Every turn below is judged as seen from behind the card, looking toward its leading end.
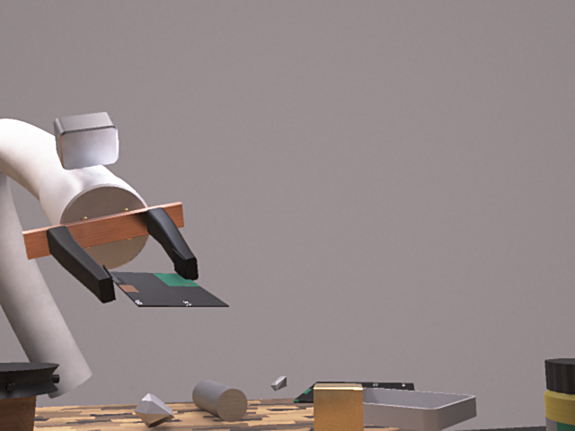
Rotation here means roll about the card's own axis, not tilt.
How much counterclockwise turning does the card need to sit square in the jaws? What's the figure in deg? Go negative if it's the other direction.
-16
